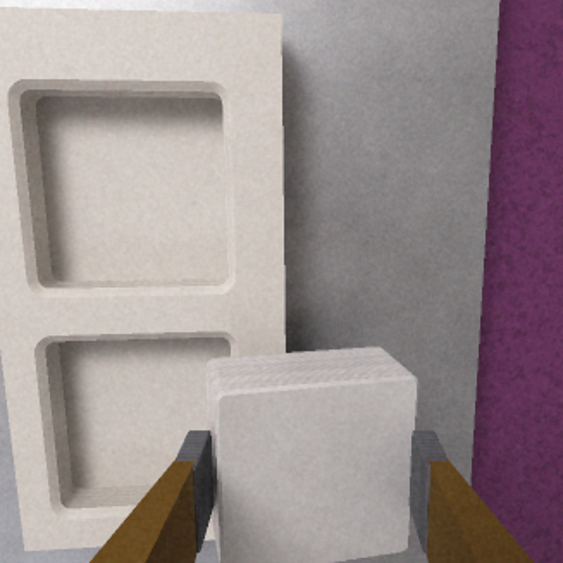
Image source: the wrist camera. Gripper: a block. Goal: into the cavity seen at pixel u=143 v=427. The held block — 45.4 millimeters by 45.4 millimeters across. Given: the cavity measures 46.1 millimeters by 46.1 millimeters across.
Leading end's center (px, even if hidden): (297, 435)
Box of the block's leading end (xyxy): [208, 348, 380, 521]
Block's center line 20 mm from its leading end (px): (316, 472)
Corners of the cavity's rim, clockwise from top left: (41, 343), (230, 338), (235, 503), (59, 513)
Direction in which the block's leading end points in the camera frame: [-0.24, -0.27, 0.93]
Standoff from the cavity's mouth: 6.0 mm
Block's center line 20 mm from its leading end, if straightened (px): (304, 469)
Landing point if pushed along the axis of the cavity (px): (295, 426)
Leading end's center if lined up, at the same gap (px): (139, 436)
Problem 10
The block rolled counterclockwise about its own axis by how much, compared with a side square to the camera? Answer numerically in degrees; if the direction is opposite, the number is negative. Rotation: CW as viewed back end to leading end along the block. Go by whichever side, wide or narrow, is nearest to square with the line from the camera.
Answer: -25.2
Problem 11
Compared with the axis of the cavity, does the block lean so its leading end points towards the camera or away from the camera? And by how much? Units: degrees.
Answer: Towards, 1.9°
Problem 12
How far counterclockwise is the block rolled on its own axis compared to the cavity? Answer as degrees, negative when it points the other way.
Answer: -0.1
